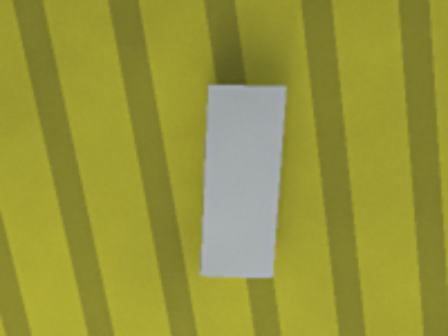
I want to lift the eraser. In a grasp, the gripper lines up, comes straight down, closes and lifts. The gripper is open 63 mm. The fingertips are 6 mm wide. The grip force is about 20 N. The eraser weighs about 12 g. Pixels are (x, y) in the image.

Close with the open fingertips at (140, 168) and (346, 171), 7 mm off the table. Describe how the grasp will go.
It's held firmly, and lifts cleanly.
